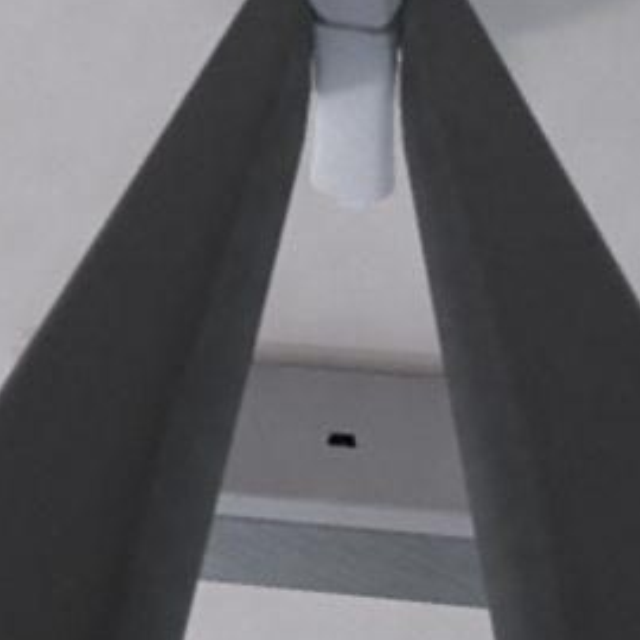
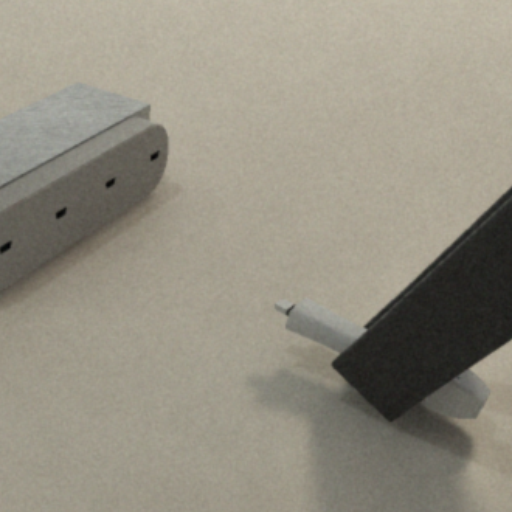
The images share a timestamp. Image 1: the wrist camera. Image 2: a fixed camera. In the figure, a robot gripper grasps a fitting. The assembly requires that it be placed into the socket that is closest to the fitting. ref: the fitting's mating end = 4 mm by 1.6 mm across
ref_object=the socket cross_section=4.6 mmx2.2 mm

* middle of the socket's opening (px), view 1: [342, 439]
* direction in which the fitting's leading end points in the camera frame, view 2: [-0.79, -0.42, 0.44]

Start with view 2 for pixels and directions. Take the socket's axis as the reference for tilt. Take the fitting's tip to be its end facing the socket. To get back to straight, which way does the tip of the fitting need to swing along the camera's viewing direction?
Away from the camera

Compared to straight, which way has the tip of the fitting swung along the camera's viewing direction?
Toward the camera
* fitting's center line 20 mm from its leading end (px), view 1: [355, 90]

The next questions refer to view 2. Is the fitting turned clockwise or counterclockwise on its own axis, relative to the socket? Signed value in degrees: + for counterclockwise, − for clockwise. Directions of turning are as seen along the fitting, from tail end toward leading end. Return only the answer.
-8.7
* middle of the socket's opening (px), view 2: [61, 213]
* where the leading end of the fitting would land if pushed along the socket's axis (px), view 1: [342, 433]
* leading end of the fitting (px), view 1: [351, 204]
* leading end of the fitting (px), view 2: [277, 303]
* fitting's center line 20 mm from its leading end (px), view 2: [358, 343]
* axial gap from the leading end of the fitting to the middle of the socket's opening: 63 mm

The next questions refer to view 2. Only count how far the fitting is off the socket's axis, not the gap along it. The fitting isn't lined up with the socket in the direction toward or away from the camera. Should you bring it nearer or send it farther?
Nearer
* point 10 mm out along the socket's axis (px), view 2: [91, 225]
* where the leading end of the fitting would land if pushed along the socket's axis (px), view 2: [61, 217]
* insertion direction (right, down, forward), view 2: [-0.79, -0.34, 0.50]

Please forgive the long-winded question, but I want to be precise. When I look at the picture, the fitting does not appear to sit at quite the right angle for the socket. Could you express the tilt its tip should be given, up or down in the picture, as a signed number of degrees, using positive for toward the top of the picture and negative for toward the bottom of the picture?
-4.4°
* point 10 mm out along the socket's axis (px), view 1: [343, 410]
